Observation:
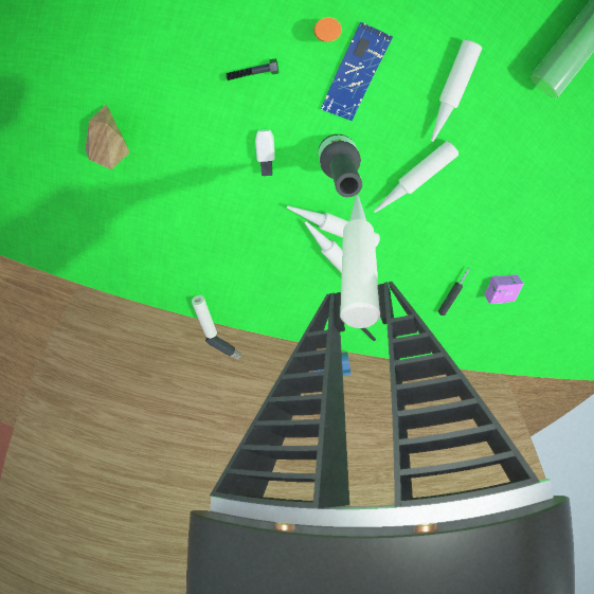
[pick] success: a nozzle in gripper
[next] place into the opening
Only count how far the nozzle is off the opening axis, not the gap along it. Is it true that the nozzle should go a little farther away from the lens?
No

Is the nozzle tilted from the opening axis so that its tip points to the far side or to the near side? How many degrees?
0°

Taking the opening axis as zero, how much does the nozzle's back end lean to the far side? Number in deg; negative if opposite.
0

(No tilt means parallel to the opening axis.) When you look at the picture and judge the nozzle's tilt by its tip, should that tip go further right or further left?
The tip should go further left.

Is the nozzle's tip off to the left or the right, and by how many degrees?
The right, 9°
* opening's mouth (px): (349, 185)
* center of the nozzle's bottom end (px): (357, 197)
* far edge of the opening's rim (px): (351, 193)
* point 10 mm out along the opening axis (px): (351, 193)
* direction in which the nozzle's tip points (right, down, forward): [0.04, -0.70, 0.71]
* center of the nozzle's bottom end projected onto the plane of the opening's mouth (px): (353, 188)
